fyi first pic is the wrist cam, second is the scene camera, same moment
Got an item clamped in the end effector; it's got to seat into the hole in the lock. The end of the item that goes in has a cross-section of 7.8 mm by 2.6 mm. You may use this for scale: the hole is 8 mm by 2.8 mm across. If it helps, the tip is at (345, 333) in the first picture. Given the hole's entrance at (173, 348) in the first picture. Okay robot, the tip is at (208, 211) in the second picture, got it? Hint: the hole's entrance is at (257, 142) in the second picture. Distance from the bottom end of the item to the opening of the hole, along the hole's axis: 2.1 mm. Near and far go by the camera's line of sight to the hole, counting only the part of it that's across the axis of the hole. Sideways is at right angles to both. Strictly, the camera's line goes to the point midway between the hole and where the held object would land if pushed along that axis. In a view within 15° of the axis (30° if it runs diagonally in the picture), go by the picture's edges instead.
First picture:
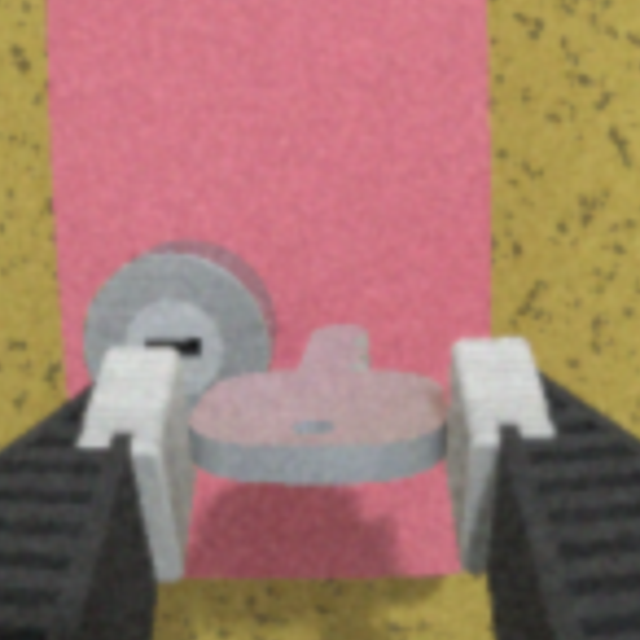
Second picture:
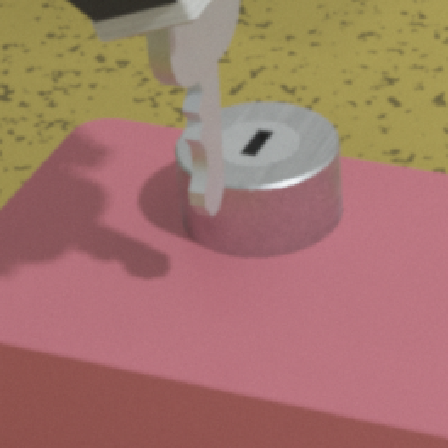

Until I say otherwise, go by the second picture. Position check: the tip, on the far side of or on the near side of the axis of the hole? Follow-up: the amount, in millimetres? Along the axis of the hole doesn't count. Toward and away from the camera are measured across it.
near side, 22.4 mm

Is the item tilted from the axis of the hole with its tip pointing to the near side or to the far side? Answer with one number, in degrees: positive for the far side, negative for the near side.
-2

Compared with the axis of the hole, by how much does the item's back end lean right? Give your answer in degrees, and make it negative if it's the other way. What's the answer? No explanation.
1

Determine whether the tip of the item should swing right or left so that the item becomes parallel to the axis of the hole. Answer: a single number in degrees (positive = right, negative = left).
1
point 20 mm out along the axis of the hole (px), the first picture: (143, 389)
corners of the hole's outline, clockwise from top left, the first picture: (145, 338), (201, 338), (202, 357), (146, 358)
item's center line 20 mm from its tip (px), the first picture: (334, 374)
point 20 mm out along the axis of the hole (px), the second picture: (248, 33)
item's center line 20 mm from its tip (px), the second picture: (200, 95)
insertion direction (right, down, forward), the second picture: [0.06, 0.80, 0.60]
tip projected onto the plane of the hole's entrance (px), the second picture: (209, 223)
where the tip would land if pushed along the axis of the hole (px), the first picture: (345, 330)

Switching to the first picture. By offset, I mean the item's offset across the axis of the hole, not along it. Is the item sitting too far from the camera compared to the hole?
No

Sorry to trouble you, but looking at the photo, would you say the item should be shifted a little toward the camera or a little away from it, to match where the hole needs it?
away
